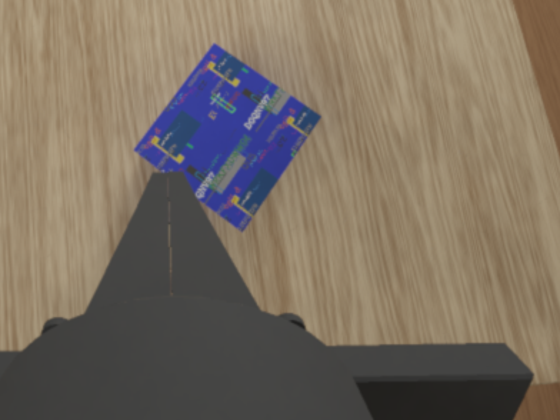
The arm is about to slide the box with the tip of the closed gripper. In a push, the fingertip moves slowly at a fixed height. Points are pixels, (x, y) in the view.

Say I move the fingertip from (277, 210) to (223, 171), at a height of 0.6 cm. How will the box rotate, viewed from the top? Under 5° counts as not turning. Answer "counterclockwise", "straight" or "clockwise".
clockwise
